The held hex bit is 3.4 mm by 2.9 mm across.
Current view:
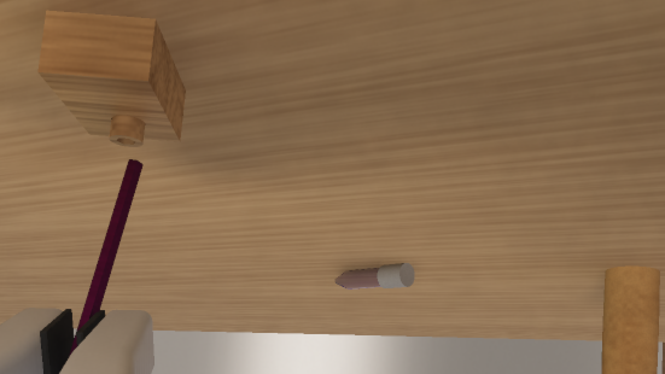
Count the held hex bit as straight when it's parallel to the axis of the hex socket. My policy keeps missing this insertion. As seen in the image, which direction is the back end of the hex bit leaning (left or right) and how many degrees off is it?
Left, 9 degrees

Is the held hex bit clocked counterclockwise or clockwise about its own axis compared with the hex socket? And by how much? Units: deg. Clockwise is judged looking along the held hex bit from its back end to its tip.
Hard to tell from this view: probably between 3 deg clockwise and 30 deg counterclockwise. I'd look again from closer, or from another side.

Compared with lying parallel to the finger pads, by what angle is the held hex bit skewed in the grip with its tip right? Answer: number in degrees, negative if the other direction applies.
11

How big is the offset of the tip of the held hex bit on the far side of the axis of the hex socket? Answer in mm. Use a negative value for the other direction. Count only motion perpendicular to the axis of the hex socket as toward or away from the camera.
3.3

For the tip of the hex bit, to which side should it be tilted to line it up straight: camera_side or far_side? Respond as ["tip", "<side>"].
["tip", "camera_side"]

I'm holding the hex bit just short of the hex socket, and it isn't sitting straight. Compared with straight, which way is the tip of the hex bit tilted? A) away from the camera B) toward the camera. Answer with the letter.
A

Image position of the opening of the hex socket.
(126,141)

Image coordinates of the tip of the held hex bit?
(135,162)

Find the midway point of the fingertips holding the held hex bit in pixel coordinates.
(88,340)

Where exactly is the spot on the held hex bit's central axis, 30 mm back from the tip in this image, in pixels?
(93,301)

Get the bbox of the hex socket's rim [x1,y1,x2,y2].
[116, 138, 135, 144]

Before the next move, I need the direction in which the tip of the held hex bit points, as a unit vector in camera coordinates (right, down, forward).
[0.21, -0.95, 0.25]

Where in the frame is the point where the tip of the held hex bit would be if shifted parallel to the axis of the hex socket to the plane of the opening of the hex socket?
(137,148)

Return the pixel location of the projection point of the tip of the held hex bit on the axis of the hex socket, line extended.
(124,155)

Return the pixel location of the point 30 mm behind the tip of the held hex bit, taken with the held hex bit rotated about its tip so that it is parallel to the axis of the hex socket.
(118,308)
